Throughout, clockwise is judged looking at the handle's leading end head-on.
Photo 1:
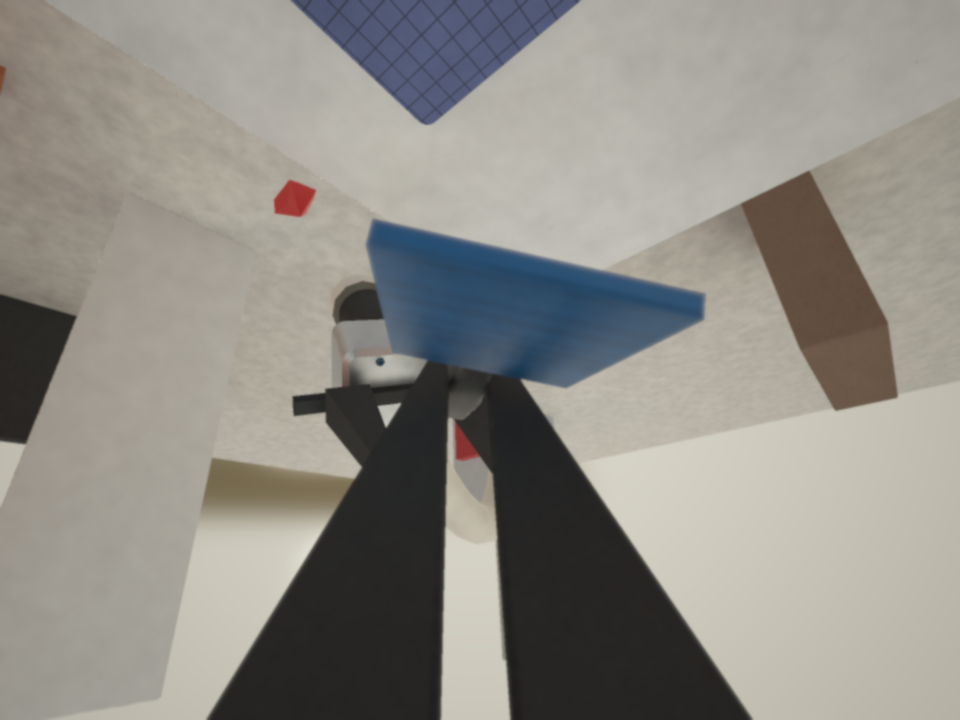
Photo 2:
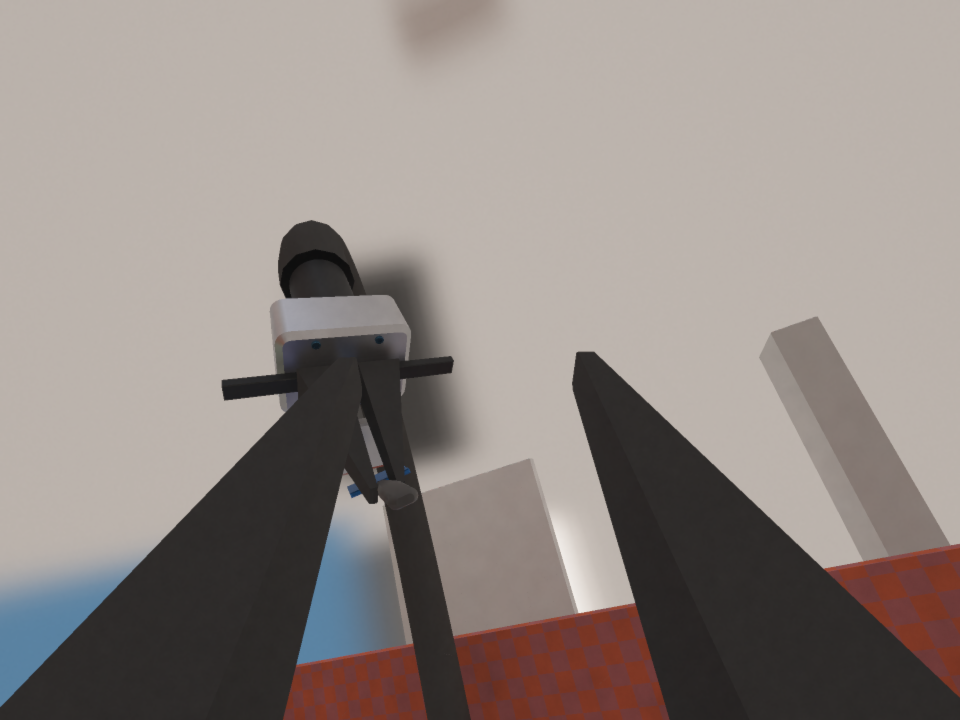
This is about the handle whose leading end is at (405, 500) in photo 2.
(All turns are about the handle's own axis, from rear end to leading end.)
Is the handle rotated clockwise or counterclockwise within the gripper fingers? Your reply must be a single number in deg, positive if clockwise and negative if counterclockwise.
-12
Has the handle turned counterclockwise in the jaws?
Yes
